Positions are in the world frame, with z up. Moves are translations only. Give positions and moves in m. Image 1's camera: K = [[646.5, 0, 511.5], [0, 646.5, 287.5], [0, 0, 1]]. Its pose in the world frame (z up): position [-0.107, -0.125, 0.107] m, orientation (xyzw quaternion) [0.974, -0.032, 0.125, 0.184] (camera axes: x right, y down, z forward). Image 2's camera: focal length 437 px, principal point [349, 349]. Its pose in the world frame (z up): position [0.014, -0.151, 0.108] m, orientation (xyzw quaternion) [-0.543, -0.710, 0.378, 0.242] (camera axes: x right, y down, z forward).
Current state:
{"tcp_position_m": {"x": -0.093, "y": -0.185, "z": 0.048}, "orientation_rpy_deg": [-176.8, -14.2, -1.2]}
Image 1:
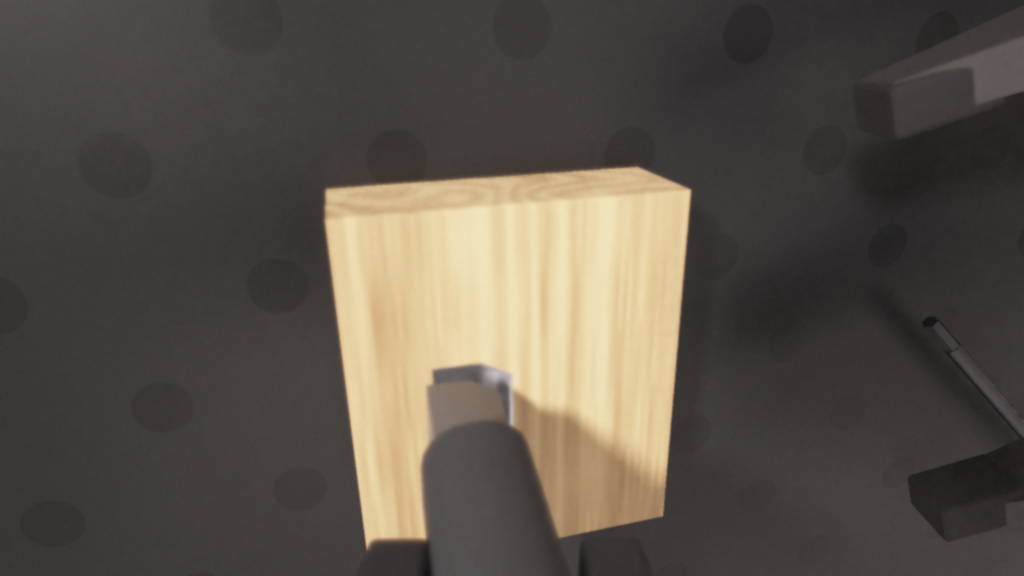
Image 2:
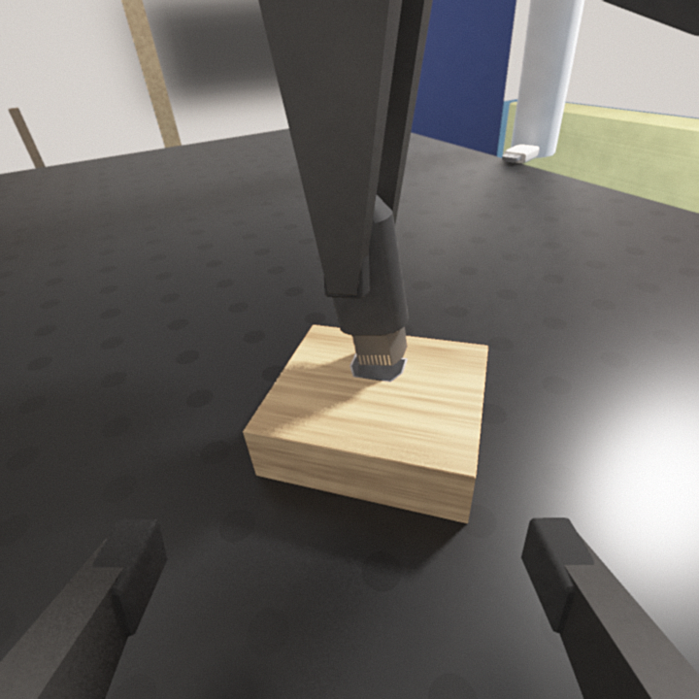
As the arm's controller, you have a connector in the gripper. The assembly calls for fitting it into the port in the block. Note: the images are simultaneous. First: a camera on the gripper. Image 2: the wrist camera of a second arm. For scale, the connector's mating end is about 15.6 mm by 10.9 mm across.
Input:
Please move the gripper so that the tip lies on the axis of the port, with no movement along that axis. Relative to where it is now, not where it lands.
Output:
{"x": 0.002, "y": -0.001, "z": 0.000}
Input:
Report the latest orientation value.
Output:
[-176.8, -14.2, -1.2]
